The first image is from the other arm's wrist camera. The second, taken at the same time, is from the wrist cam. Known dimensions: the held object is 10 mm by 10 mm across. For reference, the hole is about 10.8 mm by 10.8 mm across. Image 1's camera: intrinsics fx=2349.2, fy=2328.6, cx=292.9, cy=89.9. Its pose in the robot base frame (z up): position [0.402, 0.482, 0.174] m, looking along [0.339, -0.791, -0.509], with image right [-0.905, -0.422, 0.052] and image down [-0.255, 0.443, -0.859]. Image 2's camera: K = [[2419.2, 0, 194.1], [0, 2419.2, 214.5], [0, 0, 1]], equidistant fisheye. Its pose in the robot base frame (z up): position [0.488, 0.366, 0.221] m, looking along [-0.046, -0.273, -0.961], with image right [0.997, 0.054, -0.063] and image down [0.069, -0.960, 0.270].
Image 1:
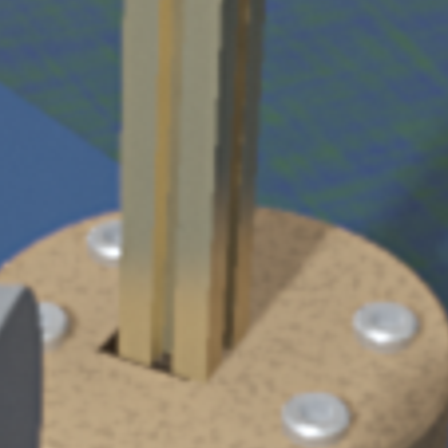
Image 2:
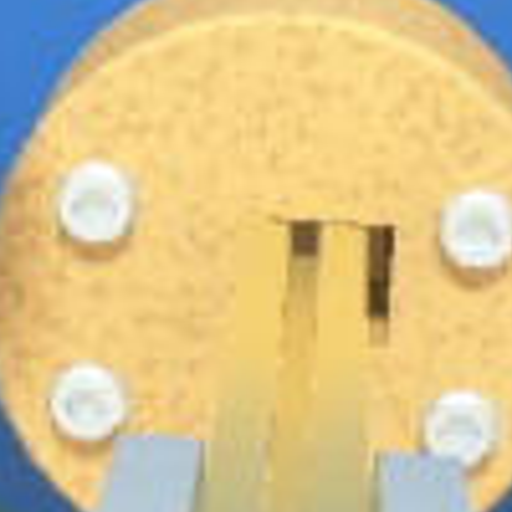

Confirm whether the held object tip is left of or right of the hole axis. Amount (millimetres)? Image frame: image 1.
Right, 1.8 mm
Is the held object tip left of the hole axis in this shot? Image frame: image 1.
No
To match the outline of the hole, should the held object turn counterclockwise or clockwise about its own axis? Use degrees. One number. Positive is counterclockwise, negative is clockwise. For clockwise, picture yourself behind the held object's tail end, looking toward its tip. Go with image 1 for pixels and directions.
0.0
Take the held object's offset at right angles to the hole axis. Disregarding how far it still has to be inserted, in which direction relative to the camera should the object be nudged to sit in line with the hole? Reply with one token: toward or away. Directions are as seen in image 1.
away
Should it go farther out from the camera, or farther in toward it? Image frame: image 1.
Farther out from the camera, 1.1 mm.
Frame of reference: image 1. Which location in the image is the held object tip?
[183, 343]
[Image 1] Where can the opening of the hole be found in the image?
[167, 338]
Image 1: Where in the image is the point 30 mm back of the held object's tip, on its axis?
[192, 97]
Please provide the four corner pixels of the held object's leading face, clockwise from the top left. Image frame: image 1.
[163, 305], [248, 332], [205, 384], [118, 355]
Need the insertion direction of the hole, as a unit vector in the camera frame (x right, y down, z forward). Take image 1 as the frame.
[-0.05, 0.86, 0.51]
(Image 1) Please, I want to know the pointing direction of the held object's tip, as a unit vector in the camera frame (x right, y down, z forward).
[-0.05, 0.86, 0.51]
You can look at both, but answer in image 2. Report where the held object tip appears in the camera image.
[301, 280]
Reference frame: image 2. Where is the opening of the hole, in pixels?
[326, 283]
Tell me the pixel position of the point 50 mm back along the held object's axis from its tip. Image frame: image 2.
[285, 510]
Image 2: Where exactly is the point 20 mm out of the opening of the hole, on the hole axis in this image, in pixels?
[323, 362]
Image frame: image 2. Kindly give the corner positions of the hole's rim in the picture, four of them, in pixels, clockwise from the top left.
[266, 217], [395, 226], [385, 349], [258, 340]
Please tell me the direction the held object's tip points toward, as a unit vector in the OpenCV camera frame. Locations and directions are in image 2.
[0.06, -0.27, 0.96]
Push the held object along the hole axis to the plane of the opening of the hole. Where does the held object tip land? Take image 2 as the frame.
[302, 280]
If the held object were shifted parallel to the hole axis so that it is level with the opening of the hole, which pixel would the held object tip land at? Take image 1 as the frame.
[183, 345]
